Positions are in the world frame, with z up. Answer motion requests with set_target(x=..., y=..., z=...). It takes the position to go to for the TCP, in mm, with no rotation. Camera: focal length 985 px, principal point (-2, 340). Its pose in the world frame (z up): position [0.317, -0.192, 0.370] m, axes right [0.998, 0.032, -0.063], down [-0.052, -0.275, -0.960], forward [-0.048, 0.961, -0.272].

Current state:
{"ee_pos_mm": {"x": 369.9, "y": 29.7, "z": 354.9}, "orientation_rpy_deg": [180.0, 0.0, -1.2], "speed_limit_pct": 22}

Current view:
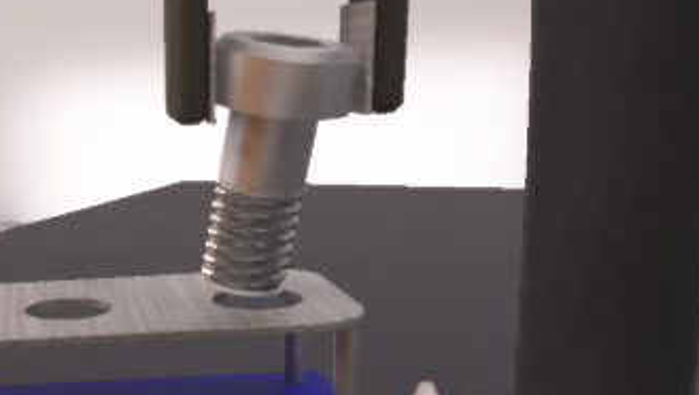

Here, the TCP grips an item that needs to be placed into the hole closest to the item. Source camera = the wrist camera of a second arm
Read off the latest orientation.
[180.0, 0.0, -1.2]
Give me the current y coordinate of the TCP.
29.7
